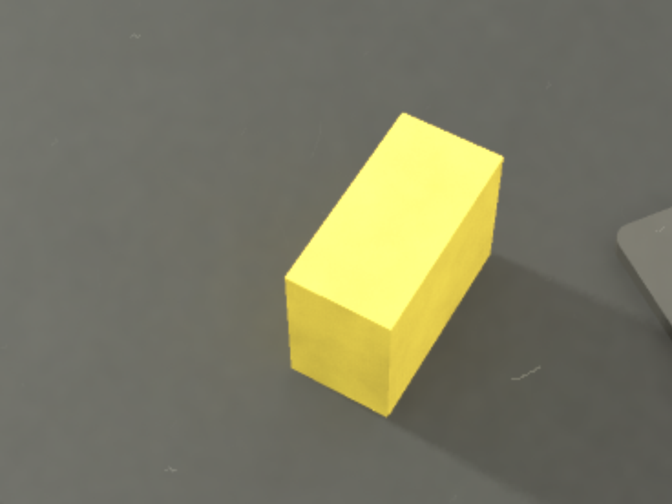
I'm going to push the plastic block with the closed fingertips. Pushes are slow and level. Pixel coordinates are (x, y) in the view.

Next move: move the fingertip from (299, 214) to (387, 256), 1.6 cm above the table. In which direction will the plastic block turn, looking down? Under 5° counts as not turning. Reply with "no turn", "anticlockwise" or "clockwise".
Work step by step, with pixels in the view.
In the view, it goes mostly right.
The center of mass is at (395, 264). Projected to the push's height, it's at (394, 288).
The push's line passes above the center of mass.
Pushing right, above the center of mass, turns it clockwise.
Answer: clockwise
